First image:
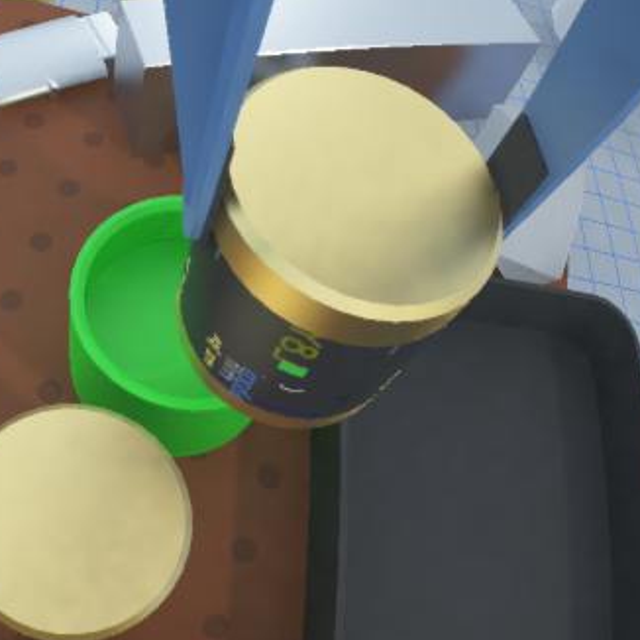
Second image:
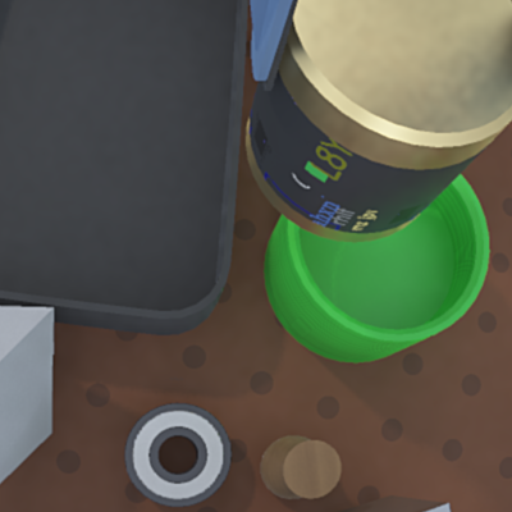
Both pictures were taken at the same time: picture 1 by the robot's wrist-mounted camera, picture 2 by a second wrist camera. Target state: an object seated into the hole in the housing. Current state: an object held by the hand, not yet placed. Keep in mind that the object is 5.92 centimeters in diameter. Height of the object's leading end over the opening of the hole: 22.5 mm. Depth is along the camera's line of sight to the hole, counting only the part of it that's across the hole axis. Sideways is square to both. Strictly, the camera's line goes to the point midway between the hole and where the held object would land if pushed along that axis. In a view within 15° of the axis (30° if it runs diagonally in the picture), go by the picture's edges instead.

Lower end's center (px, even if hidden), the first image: [287, 321]
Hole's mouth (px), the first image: [190, 295]
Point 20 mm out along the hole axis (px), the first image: [200, 261]
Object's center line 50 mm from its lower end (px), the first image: [347, 215]
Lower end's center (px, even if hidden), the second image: [343, 148]
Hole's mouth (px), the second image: [393, 232]
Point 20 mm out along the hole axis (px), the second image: [415, 211]
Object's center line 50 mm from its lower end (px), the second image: [396, 55]
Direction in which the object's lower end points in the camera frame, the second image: [0.00, 0.39, 0.92]
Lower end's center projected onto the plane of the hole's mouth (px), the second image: [325, 178]
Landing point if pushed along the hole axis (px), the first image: [267, 355]

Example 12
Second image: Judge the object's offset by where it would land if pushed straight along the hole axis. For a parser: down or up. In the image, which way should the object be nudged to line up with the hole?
down

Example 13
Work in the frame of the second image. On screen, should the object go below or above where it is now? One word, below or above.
below

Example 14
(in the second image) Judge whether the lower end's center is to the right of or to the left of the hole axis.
Left

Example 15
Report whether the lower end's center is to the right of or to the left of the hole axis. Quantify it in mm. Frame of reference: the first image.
Right, 27.3 mm
